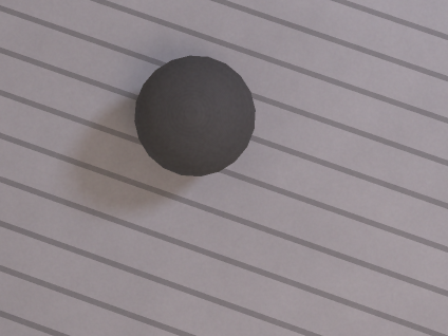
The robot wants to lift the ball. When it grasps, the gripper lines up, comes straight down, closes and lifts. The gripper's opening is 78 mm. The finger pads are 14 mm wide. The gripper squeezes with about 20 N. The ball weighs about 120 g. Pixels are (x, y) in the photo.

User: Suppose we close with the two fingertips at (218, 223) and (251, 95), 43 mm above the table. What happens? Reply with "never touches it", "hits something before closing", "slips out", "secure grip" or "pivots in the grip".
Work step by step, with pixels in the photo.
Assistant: Way in: a finger hits the ball at (241, 90).
Answer: hits something before closing
